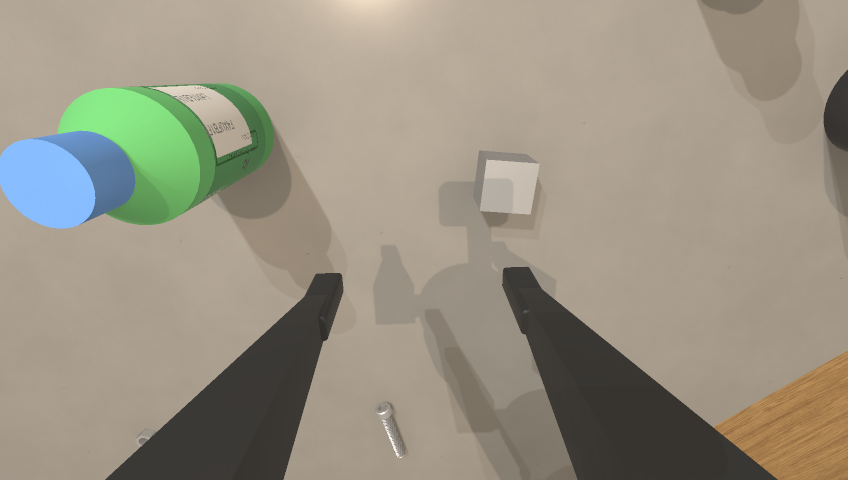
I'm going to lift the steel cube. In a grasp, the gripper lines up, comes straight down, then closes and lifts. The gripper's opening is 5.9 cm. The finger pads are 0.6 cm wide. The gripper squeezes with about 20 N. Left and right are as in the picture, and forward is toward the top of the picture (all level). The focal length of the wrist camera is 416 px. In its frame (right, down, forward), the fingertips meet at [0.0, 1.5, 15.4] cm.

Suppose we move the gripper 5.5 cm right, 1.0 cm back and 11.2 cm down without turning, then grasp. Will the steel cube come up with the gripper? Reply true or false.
false

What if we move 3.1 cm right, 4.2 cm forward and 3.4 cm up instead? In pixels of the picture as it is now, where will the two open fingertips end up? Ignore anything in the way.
[432, 197] and [660, 190]

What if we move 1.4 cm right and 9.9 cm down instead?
[393, 204] and [492, 201]

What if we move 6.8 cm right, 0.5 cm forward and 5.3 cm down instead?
[500, 220] and [621, 217]

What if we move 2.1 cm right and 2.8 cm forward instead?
[399, 209] and [569, 204]

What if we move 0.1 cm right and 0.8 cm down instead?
[348, 273] and [500, 268]

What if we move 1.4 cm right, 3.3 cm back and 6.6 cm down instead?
[392, 279] and [499, 276]

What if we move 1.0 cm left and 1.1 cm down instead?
[322, 270] and [471, 266]

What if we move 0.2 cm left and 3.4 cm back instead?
[344, 358] and [492, 353]
